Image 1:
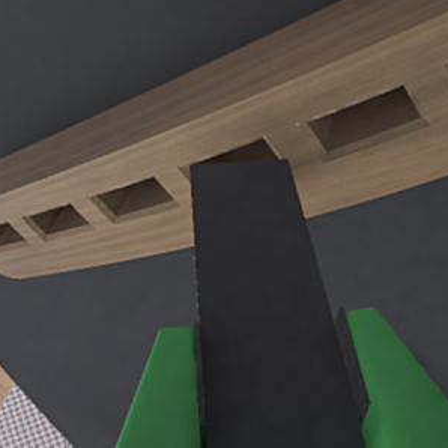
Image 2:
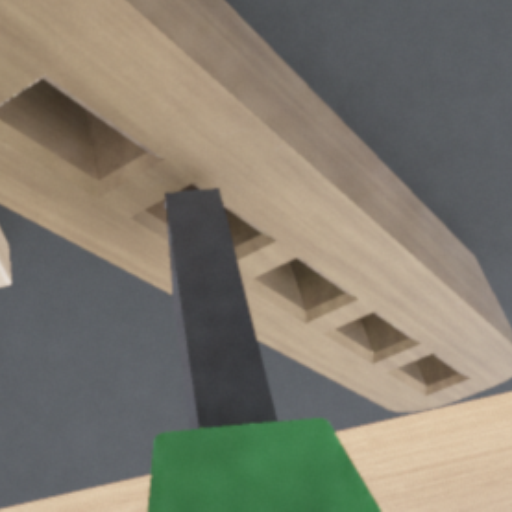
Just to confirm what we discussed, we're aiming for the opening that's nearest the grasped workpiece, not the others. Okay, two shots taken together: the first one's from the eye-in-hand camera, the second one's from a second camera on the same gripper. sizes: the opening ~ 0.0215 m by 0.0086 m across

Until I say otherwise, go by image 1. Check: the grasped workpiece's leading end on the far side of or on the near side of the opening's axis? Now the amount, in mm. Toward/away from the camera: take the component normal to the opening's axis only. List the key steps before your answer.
Image 1: leading end at [238, 176], opening at [232, 170]
Image 2: leading end at [195, 247], opening at [207, 229]
Let g be the gap along the axis, d the offset away from image 1's camera, and s the offset to the right in image 1
s ≈ 1.7 mm
In image 1 it looks 0.7 mm out along the axis: 0.73 g + 0.69 d - 0.01 s = 0.7
In image 2 it looks -2.3 mm across the axis (right is positive): 0.91 d + 0.41 s = -2.3
Solving: g = 4.1 mm, d = -3.3 mm
Final answer: 3.3 mm to the near side
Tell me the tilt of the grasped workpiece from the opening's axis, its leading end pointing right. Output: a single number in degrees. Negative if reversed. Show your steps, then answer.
Leading end at [238, 176]
50 mm back along its center line: [273, 382]
If it were straight, that would be at [157, 386]
The difference has a component of 102.6 px right
At about 6.51 px/mm, that's 102.6 / 6.51 = 15.8 mm
Its back end leans asin(15.8 / 50) = 18° that way, so its leading end points left
Final answer: -18
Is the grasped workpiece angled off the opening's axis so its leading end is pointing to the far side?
Yes
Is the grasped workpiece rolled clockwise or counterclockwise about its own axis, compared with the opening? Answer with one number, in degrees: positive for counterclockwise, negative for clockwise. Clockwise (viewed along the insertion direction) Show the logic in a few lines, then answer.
Across its leading end, its midline runs from [190, 179] to [286, 172]
Matched to the opening, that would run from [199, 198] to [279, 151]
So it's rolled about 34° clockwise
Final answer: -34
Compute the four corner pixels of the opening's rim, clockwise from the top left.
[184, 169], [262, 142], [283, 170], [206, 194]
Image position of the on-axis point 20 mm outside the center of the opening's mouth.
[206, 238]
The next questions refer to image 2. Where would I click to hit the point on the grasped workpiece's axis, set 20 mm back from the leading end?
[214, 352]
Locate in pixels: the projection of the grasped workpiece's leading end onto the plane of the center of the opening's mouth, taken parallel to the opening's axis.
[189, 224]
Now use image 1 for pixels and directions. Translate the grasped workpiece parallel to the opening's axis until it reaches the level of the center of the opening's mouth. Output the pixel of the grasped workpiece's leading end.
[243, 163]
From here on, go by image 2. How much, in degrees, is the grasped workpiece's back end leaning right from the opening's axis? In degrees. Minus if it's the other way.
-2
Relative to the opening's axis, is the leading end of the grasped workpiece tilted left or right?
Right
